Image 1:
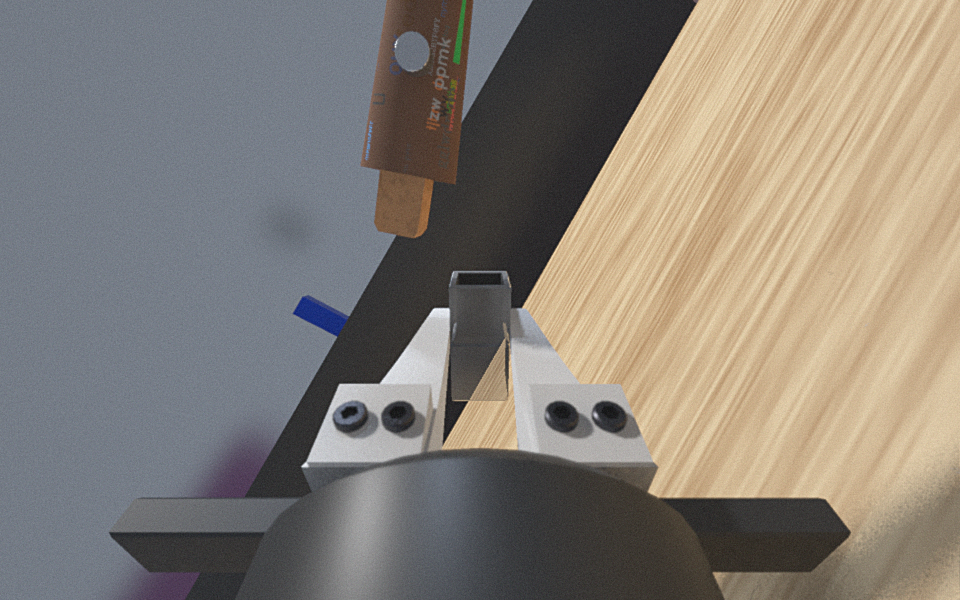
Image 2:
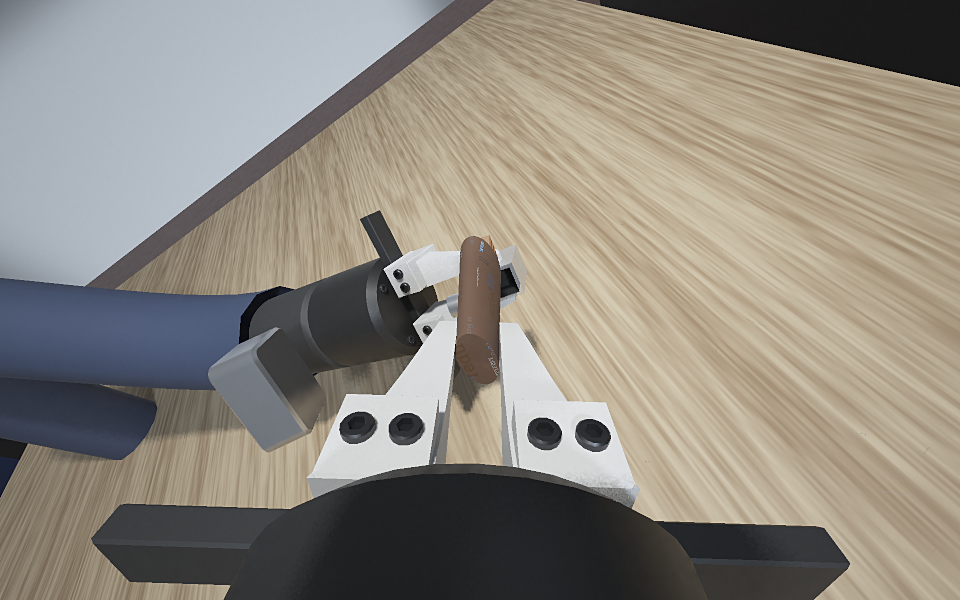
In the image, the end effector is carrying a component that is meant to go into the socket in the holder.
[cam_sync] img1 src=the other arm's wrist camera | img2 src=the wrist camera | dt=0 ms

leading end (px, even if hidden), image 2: [481, 249]
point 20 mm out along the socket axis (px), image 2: [497, 299]
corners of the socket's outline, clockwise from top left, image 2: [484, 276], [509, 267], [519, 291], [494, 299]
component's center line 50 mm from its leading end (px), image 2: [479, 310]
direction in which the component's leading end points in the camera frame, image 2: [0.02, -0.52, 0.86]
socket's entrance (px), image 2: [501, 284]
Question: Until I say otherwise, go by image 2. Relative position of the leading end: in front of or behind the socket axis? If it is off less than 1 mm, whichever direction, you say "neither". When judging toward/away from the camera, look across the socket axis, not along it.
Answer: in front
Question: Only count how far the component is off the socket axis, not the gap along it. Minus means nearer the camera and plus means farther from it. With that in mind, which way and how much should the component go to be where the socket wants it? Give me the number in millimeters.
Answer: +16.6 mm
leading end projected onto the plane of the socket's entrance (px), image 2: [485, 242]
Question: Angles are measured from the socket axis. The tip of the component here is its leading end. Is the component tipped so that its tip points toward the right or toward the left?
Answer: Its tip points toward the left.
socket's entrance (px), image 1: [480, 278]
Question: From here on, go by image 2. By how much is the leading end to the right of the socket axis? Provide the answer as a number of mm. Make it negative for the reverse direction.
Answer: -14.8
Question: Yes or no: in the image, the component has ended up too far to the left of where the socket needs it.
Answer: Yes
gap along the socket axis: 12.9 mm
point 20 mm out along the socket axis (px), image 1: [480, 207]
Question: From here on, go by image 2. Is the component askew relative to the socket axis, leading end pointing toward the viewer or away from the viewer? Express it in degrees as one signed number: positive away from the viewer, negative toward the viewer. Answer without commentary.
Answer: -5
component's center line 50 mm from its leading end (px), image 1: [426, 31]
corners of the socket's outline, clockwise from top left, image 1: [458, 272], [501, 272], [503, 284], [456, 284]
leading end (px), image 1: [400, 233]
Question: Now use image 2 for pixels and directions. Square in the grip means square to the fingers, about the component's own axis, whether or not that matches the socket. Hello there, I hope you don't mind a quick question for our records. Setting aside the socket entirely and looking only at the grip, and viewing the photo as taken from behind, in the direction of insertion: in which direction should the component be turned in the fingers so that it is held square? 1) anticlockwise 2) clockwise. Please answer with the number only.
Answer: 2
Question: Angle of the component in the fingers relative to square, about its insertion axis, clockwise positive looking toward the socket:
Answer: -22°
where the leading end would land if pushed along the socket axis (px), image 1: [403, 277]
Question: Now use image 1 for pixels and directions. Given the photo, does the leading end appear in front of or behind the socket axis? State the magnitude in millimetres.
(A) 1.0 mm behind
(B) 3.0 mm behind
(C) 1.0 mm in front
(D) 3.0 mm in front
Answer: B
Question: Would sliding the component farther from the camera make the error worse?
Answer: Yes
